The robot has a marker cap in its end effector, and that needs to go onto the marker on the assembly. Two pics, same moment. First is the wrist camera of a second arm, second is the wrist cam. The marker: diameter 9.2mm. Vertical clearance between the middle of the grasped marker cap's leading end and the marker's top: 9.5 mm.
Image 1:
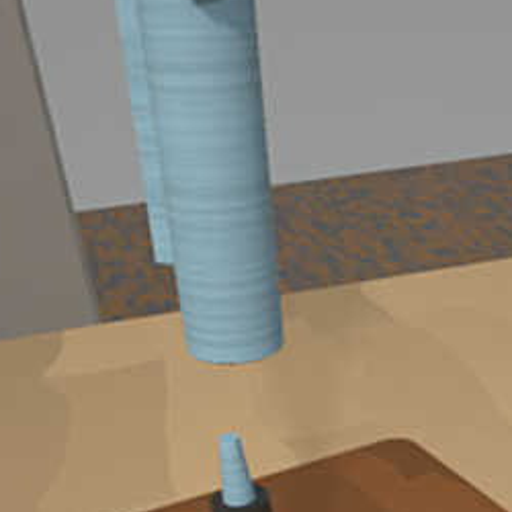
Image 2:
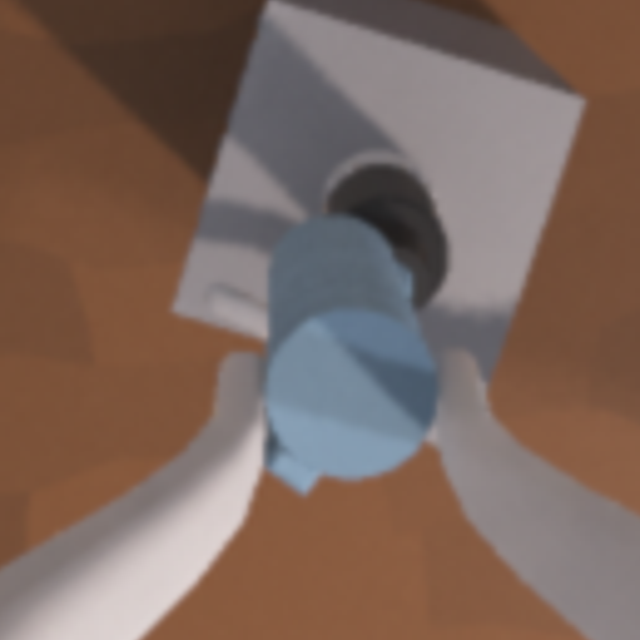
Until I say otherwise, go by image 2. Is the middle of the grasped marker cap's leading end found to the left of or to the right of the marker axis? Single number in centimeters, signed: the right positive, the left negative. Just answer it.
-0.7
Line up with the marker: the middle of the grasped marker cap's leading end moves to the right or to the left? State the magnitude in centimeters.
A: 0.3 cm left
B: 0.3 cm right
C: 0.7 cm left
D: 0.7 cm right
D
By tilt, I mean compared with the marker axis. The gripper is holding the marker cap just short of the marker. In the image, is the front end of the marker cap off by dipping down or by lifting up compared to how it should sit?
down
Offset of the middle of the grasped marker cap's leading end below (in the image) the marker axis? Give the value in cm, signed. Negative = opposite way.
-0.5
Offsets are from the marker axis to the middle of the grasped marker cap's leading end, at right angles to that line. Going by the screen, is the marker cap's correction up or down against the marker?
The correction is down on the screen.
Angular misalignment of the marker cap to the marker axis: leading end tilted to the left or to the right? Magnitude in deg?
1 degree left
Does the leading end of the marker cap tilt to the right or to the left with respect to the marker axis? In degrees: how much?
1 degree left
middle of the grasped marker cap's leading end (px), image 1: (235, 346)
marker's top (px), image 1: (228, 437)
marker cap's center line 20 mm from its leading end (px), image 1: (217, 192)
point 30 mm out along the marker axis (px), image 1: (185, 205)
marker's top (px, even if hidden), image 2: (395, 301)
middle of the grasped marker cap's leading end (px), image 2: (332, 278)
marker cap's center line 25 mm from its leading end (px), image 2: (339, 322)
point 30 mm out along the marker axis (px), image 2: (409, 372)
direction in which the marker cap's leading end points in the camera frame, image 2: [-0.08, -0.14, 0.99]
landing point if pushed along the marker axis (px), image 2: (331, 259)
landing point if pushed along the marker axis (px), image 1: (246, 411)
